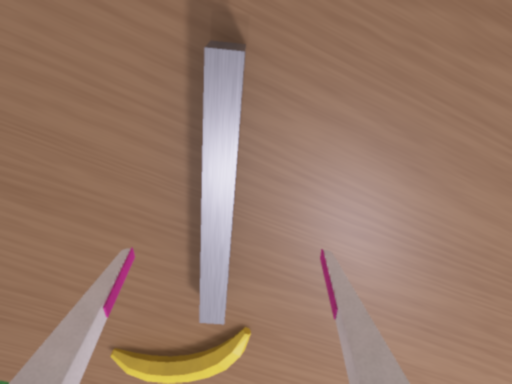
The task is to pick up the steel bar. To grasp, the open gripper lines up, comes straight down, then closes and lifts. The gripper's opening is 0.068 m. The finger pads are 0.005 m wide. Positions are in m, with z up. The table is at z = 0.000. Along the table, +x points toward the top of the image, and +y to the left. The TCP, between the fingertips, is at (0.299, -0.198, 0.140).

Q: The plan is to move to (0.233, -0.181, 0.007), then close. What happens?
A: It's held firmly, and lifts cleanly.

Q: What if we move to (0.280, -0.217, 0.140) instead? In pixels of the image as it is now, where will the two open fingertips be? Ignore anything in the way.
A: (190, 288) and (363, 290)

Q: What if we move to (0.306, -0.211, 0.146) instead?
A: (164, 245) and (364, 247)
